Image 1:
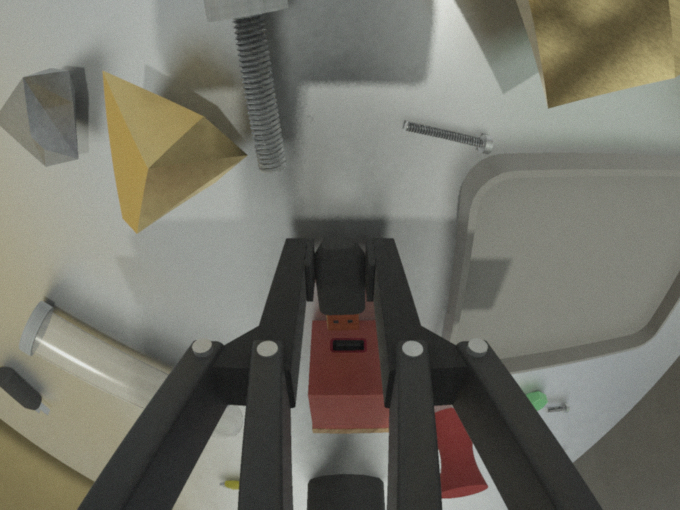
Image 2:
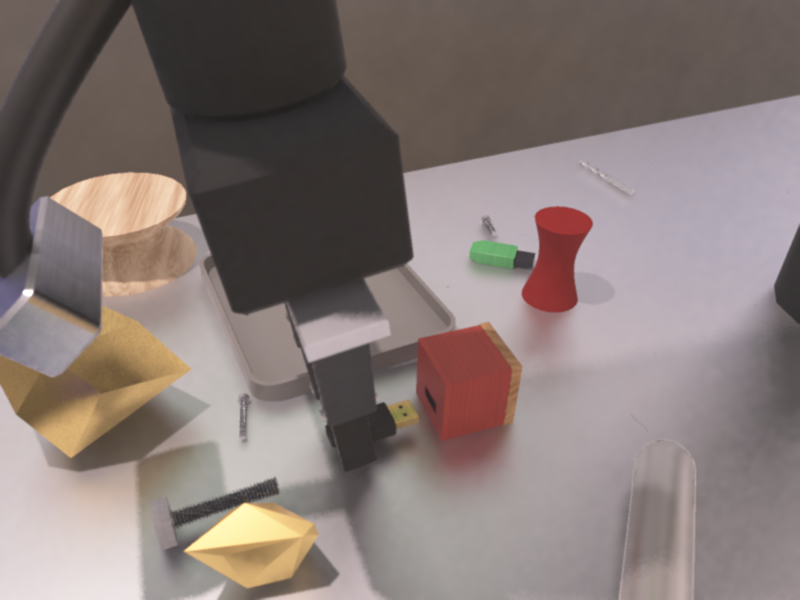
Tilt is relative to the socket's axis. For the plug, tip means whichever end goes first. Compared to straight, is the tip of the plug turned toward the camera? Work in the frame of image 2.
No
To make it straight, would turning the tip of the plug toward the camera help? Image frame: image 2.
Yes
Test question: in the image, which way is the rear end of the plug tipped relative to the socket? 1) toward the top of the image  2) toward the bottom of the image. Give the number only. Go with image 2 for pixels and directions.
2
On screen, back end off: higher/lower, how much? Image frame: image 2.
Lower, 2°
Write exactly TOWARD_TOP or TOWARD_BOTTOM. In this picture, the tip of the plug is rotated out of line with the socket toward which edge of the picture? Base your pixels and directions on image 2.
TOWARD_TOP
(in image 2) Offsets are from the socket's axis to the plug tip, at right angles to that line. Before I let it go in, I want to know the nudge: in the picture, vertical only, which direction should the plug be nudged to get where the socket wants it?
Up
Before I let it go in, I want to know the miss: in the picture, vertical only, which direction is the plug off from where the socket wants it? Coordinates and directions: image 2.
Down
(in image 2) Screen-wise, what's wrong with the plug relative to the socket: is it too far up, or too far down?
It's too far down on the screen.
